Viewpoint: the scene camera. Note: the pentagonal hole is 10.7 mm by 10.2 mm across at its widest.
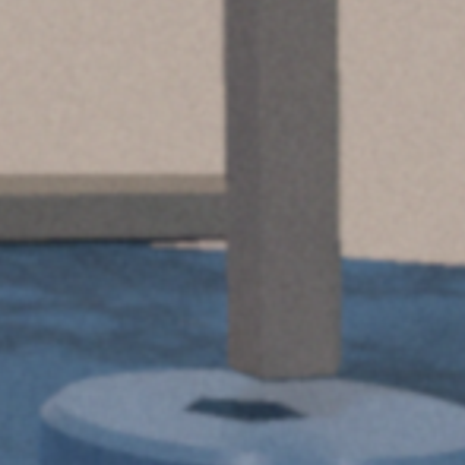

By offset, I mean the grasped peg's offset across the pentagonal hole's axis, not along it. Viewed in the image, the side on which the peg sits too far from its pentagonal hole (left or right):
Right

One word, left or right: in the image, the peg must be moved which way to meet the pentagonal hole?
left

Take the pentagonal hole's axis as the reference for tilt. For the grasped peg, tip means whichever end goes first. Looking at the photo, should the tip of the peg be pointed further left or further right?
It should be pointed further left.

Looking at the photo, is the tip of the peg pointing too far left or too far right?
It's pointing too far right.

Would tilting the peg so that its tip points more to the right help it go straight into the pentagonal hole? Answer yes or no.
no
